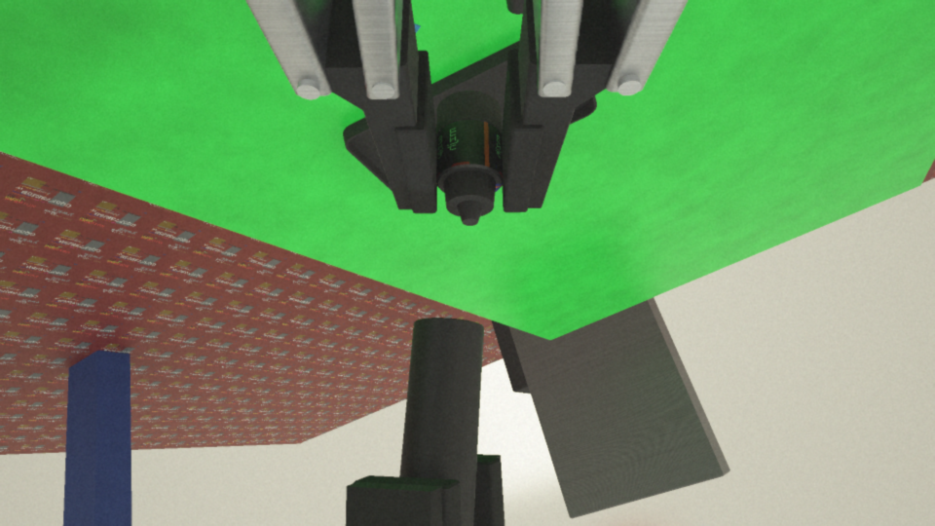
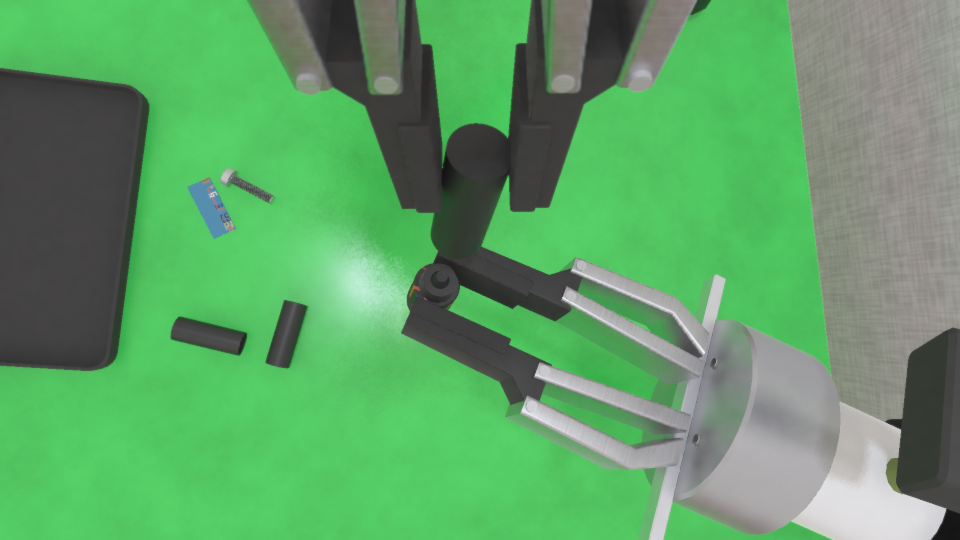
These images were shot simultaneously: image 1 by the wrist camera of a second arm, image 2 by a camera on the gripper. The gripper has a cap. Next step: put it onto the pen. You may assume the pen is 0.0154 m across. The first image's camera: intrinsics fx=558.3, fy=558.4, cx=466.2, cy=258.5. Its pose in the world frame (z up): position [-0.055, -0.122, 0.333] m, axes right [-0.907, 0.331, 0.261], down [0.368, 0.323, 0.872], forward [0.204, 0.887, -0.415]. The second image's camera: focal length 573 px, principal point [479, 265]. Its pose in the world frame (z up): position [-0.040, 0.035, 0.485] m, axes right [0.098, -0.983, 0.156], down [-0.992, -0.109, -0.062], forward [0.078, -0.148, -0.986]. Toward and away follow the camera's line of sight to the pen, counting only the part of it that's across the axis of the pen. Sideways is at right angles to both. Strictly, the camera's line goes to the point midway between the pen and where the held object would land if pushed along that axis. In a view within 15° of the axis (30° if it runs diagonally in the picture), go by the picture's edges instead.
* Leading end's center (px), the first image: [449, 324]
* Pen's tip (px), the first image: [470, 222]
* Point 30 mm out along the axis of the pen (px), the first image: [471, 324]
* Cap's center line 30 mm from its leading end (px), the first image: [440, 442]
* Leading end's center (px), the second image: [457, 235]
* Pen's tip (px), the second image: [442, 276]
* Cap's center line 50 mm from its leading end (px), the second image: [479, 153]
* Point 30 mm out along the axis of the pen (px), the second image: [456, 251]
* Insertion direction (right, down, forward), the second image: [-0.22, 0.30, 0.93]
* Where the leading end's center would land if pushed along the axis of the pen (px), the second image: [443, 261]
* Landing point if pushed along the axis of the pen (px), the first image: [449, 225]
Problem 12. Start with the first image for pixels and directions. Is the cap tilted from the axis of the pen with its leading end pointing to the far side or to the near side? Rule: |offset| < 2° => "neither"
Near side
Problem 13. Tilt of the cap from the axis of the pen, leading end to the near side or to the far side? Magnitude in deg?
Near side, 6°
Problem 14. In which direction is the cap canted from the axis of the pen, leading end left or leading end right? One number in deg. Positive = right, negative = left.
4
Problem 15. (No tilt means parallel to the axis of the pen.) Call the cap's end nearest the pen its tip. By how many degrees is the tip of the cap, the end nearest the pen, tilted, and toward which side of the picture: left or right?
4° to the right
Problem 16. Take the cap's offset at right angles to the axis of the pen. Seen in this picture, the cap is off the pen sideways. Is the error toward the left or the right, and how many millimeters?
Toward the left, 5.9 mm
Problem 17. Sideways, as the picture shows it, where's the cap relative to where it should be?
Too far left
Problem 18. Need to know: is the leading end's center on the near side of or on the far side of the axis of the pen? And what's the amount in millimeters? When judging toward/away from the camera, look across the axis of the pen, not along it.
Far side, 2.2 mm
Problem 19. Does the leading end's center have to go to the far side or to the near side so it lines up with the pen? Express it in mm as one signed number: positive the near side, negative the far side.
2.2
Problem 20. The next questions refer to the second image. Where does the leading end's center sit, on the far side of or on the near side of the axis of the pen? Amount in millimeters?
Far side, 5.8 mm
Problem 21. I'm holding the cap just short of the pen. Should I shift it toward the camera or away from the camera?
I should shift it toward the camera.
